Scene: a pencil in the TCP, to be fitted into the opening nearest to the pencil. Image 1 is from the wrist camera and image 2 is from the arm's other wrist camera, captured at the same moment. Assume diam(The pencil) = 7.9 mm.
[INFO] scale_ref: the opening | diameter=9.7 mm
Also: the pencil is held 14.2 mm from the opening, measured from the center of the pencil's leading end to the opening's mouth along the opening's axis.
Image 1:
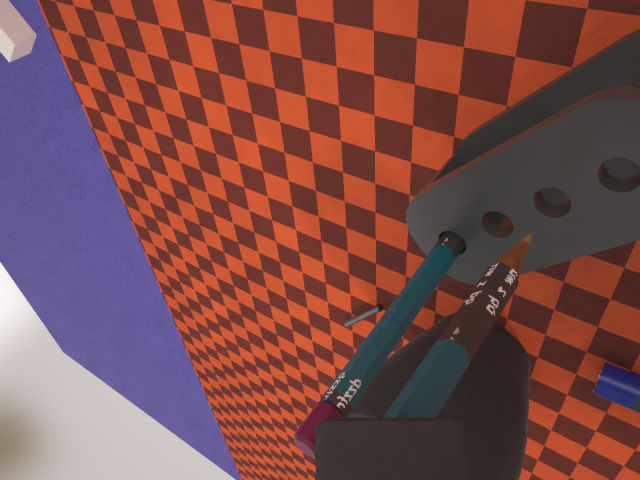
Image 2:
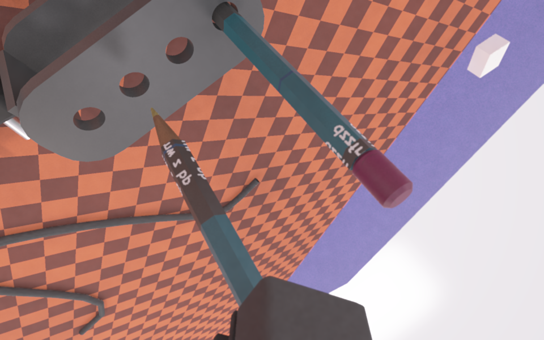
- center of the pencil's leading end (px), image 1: (530, 235)
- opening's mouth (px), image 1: (551, 202)
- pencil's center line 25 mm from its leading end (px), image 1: (491, 294)
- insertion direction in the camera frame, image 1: [0.57, -0.60, 0.56]
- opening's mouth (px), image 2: (134, 85)
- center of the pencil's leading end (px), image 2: (151, 108)
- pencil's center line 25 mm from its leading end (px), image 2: (183, 166)
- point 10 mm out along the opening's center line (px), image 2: (144, 102)
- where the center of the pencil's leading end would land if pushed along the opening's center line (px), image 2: (137, 82)
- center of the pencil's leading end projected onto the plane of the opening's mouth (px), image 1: (548, 204)
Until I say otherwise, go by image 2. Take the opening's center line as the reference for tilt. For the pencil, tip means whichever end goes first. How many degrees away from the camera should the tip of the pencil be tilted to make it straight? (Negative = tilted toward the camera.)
3°
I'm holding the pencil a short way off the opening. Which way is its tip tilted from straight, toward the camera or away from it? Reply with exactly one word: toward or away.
toward
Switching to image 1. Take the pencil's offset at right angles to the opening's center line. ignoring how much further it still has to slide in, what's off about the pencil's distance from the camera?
it's too far
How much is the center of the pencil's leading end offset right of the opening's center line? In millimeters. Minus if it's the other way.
-0.5
